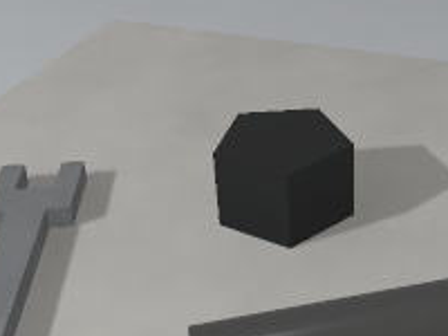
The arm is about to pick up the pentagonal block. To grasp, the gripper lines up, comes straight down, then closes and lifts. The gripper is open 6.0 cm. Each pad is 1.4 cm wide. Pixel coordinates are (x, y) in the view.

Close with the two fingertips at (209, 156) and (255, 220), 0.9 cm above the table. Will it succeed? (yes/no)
no
